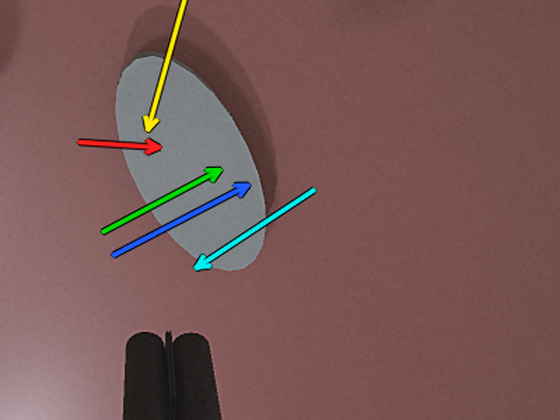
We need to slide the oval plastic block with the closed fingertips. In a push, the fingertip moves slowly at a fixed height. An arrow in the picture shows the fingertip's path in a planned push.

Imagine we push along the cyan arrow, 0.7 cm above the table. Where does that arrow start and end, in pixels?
From (313, 190) to (196, 267)

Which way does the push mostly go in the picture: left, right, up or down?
left

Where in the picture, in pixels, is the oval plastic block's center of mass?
(192, 166)

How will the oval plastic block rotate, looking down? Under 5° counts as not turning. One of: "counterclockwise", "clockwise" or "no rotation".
clockwise
